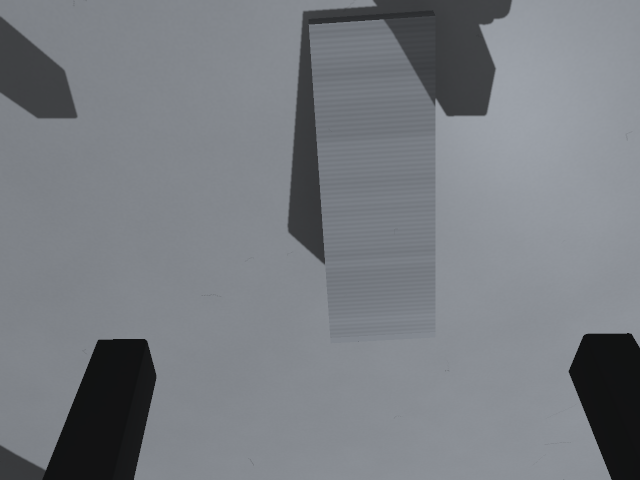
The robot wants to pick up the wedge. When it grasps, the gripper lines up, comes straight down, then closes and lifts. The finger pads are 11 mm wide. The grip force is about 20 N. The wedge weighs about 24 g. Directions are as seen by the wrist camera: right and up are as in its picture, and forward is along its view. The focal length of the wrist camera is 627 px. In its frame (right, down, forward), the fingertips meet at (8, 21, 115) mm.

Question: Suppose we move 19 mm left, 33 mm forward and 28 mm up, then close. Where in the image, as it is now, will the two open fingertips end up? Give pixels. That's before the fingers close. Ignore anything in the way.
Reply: (107, 211) and (437, 209)

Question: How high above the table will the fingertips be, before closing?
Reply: 8 mm

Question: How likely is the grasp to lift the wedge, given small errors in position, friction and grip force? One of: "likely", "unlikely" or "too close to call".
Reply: likely

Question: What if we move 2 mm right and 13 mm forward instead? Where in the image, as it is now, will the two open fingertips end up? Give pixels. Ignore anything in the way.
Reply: (180, 346) and (559, 342)

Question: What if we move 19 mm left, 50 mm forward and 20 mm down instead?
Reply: (130, 399) and (426, 395)

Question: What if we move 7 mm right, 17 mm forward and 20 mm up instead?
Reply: (205, 247) and (573, 243)

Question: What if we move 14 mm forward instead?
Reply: (169, 346) and (546, 341)

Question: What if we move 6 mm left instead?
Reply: (118, 359) and (542, 354)

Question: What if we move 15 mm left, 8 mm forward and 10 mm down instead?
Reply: (88, 403) and (485, 398)
